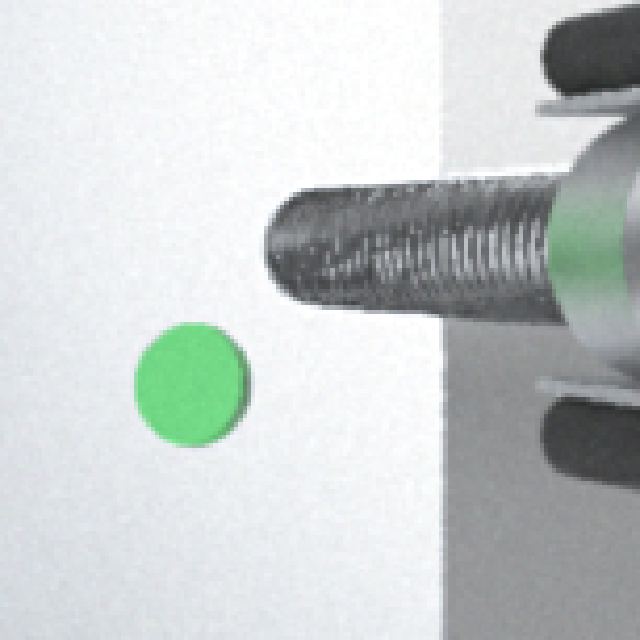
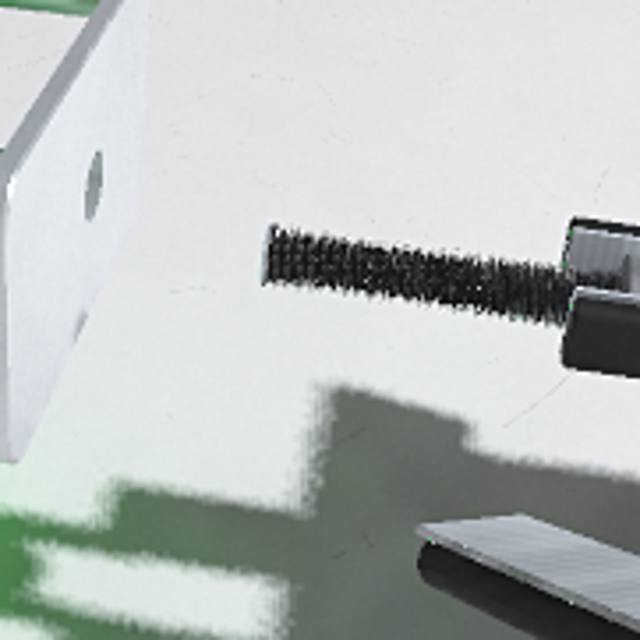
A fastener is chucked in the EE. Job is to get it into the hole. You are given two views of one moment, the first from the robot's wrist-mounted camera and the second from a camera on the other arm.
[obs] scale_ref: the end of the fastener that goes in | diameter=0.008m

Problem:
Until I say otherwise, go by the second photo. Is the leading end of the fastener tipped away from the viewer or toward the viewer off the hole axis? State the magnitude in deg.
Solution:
0°
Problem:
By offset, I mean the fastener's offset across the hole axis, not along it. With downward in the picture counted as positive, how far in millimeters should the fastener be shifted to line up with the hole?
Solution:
-5 mm
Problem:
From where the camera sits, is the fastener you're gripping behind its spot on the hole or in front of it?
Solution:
In front
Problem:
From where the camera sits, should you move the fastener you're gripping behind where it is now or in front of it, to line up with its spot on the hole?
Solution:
Behind
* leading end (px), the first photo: (316, 246)
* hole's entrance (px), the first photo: (193, 385)
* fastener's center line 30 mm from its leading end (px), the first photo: (539, 246)
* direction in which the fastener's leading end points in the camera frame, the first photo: [-0.26, 0.00, 0.97]
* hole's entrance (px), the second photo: (94, 186)
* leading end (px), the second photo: (264, 253)
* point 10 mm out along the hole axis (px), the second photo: (171, 197)
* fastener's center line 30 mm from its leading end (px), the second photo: (515, 290)
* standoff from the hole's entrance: 24 mm
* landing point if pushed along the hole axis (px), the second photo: (73, 224)
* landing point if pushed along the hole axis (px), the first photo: (198, 246)
